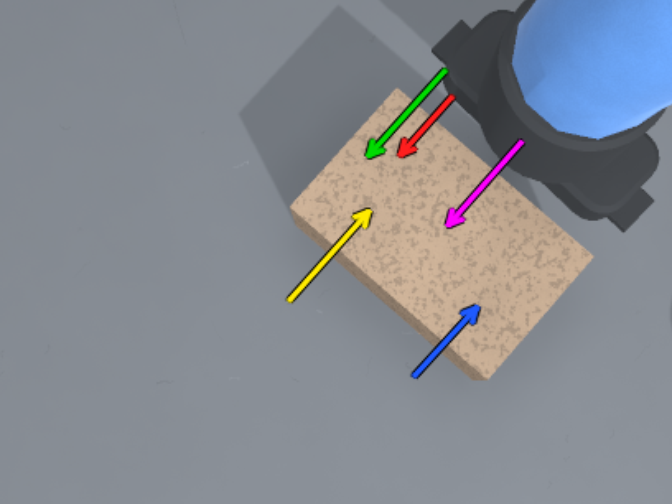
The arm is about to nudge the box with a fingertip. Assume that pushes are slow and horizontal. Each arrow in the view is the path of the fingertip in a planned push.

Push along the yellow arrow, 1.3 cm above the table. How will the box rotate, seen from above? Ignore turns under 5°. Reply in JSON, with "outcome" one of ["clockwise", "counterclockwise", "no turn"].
{"outcome": "clockwise"}
